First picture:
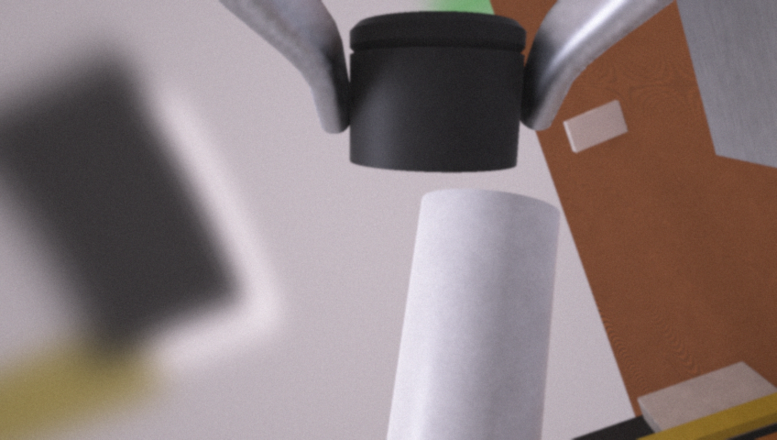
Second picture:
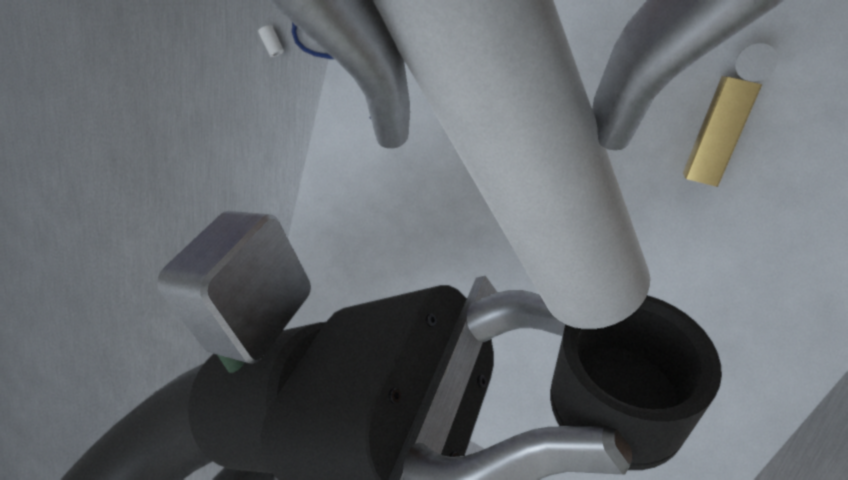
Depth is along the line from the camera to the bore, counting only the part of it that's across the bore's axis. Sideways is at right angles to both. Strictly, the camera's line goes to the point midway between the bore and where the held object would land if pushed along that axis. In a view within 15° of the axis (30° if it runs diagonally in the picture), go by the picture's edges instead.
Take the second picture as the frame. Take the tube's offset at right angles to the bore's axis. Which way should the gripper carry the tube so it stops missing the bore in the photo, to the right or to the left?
It should carry it to the right.

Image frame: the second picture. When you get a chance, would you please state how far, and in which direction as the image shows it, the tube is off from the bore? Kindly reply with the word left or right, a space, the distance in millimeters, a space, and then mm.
left 16.4 mm

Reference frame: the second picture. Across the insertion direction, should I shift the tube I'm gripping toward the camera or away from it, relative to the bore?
I should shift it toward the camera.

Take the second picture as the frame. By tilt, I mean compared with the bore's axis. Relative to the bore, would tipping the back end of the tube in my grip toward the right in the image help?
Yes
